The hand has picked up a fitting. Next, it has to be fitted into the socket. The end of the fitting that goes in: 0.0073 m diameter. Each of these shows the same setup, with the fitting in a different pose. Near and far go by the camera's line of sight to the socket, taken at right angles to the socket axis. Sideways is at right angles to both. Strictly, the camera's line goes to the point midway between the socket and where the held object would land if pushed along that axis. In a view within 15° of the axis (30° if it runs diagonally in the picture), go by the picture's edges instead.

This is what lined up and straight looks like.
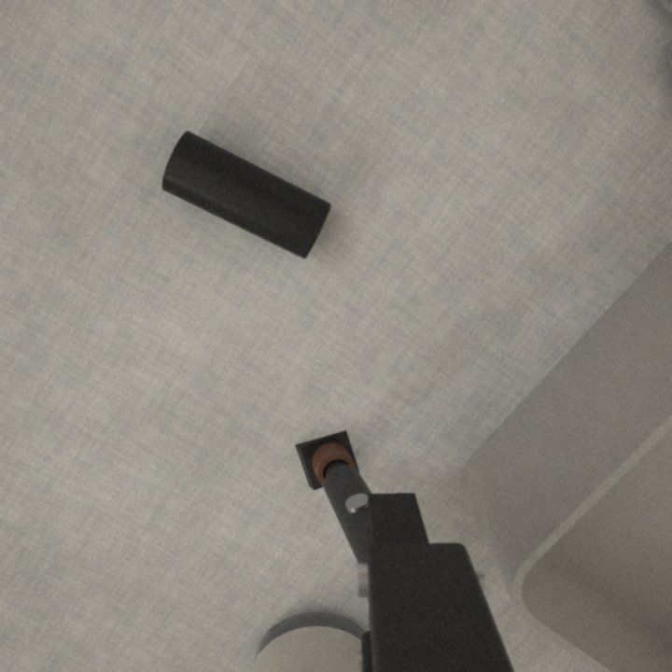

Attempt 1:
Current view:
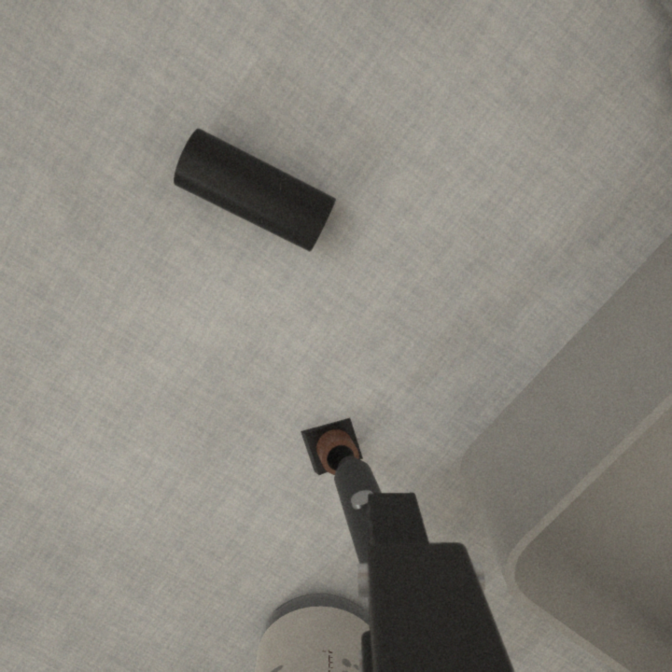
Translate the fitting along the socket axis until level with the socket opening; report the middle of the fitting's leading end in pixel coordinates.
(344, 456)
